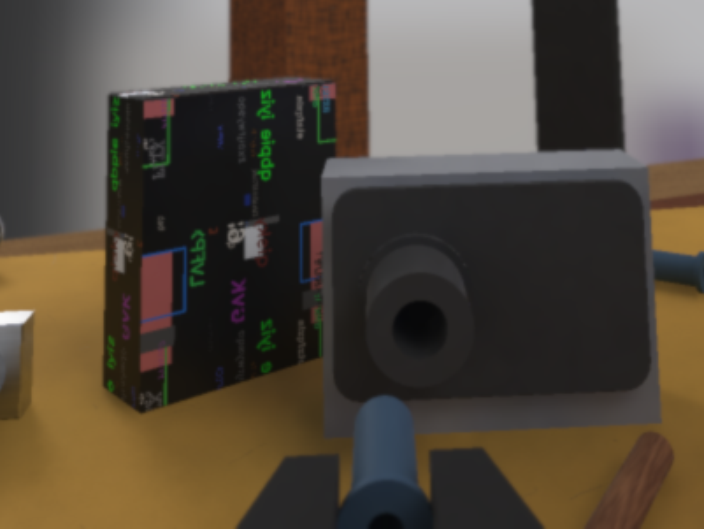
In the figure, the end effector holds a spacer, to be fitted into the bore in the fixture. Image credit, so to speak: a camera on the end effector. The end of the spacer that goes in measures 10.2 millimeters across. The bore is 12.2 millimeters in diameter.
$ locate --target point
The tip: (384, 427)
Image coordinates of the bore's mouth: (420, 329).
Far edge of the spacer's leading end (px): (386, 458)
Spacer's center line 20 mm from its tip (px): (385, 485)
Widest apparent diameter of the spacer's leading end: 63 px
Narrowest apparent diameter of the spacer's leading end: 59 px
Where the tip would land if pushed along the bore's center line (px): (382, 338)
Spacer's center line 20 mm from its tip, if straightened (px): (385, 485)
